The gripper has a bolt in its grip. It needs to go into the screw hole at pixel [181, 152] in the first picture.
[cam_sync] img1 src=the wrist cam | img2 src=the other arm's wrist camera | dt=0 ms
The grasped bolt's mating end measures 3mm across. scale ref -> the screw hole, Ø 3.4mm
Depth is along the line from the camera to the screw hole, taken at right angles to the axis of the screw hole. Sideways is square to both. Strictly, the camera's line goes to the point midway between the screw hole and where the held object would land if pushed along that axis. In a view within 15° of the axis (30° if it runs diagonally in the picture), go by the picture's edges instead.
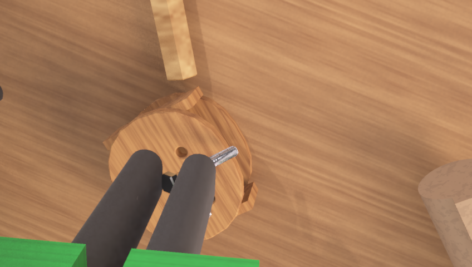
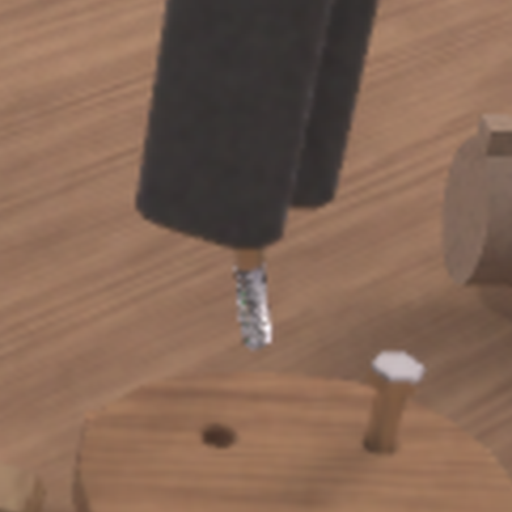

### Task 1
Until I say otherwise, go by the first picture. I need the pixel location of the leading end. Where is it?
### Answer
(233, 151)

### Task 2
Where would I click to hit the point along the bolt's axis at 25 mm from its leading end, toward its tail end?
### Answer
(170, 182)

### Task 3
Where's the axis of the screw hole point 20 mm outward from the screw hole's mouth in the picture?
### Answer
(159, 182)

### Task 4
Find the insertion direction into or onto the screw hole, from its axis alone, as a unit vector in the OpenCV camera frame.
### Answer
[0.17, -0.34, 0.92]

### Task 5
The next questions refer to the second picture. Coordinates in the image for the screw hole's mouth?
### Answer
(217, 435)

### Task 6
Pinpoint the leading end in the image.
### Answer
(255, 338)

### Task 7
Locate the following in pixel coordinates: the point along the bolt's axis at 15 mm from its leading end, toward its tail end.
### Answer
(248, 256)

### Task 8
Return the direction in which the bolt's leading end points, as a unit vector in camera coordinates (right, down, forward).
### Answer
[0.25, 0.54, 0.80]

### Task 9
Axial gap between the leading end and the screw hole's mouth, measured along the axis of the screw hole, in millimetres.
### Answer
2 mm

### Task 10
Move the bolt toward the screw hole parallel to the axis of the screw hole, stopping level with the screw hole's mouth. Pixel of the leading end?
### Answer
(252, 356)

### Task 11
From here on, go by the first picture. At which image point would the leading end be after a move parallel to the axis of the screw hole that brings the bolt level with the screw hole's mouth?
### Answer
(235, 147)

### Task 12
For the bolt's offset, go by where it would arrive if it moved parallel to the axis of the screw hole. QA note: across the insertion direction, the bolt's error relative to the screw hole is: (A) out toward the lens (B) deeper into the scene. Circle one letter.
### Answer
A

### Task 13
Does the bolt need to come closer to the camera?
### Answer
No.

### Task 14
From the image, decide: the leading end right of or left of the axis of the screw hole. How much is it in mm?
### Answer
right, 12 mm

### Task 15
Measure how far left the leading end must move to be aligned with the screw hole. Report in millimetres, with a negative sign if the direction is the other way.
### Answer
12

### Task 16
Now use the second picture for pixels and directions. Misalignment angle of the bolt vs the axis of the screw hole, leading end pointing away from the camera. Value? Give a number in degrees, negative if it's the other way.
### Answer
26

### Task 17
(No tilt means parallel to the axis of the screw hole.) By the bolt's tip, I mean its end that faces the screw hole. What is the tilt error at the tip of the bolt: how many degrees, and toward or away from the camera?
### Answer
26° away from the camera
